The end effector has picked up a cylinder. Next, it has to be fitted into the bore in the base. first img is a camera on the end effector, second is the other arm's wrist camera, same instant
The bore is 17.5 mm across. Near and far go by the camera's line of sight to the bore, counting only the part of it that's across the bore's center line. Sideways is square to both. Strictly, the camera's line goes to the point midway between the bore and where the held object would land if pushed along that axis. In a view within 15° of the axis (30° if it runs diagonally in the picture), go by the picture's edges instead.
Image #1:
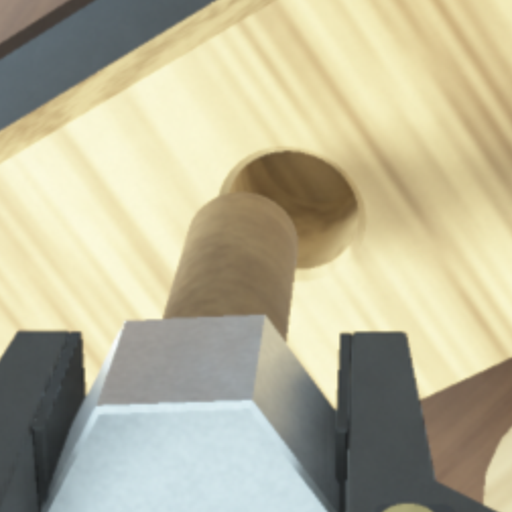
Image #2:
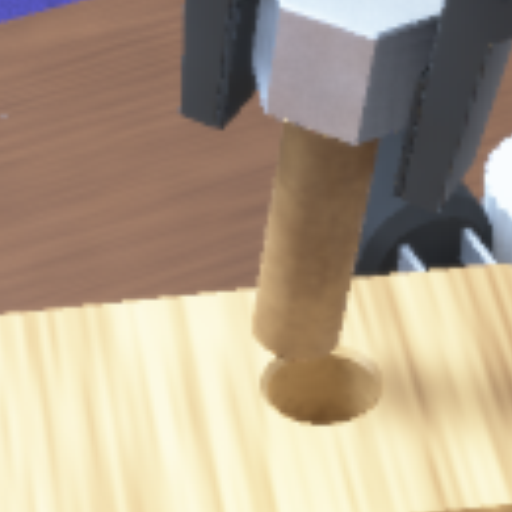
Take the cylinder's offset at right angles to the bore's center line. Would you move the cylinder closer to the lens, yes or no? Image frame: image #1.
Yes

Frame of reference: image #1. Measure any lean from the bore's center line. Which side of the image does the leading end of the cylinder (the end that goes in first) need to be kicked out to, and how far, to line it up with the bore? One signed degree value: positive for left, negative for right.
-5°

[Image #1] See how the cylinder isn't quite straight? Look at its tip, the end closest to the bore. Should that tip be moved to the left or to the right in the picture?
Right

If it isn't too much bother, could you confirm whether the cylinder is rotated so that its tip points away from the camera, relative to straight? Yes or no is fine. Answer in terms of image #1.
Yes

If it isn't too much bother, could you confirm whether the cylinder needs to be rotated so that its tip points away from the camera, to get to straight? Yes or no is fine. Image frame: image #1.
No
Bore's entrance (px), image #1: (291, 215)
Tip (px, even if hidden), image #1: (243, 237)
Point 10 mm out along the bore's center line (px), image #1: (276, 252)
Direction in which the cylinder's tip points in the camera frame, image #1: [0.03, -0.32, 0.95]
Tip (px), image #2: (293, 341)
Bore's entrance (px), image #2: (322, 383)
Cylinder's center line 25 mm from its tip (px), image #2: (318, 205)
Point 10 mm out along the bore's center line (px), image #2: (322, 332)
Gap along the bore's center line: 6.7 mm
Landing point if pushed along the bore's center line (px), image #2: (294, 375)
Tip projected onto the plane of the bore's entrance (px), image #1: (254, 212)
